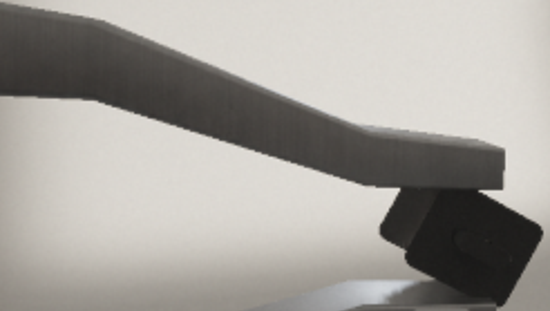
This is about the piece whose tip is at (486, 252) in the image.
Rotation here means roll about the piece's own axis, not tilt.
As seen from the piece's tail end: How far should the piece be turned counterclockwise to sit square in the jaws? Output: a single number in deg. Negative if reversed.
-27

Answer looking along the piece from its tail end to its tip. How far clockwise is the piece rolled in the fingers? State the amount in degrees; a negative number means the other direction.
-27

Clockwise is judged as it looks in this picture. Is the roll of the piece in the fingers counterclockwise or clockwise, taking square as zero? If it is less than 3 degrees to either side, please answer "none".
Clockwise
